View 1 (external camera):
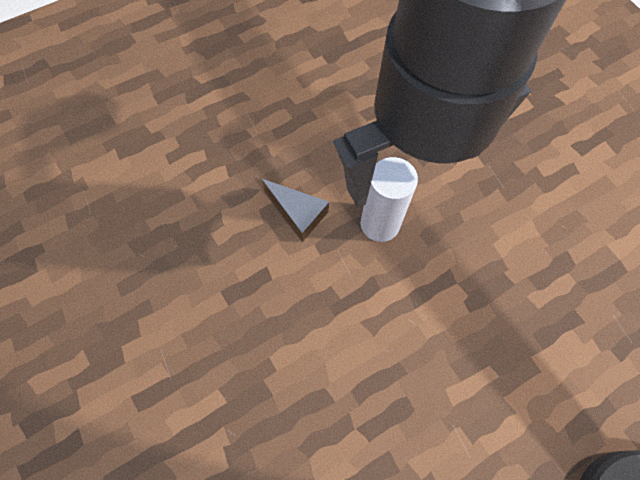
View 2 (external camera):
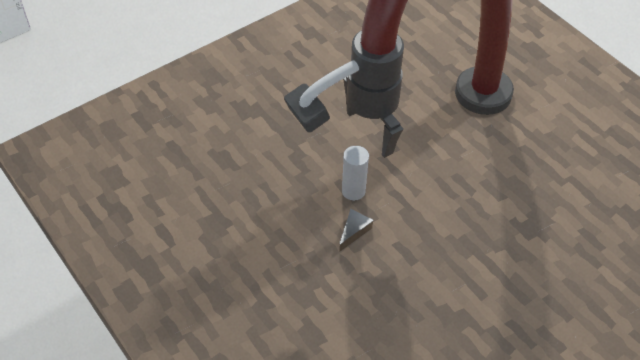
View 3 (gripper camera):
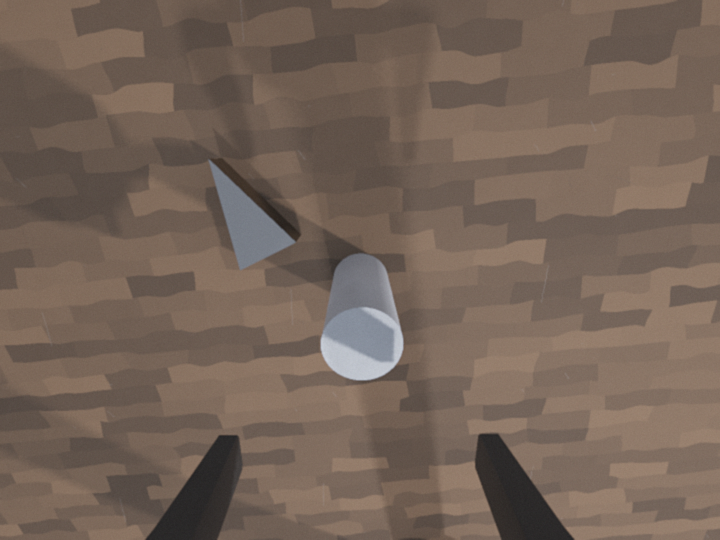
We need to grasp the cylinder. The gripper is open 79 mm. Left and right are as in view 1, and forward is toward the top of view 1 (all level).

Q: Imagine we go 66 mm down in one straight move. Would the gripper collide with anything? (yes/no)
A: no
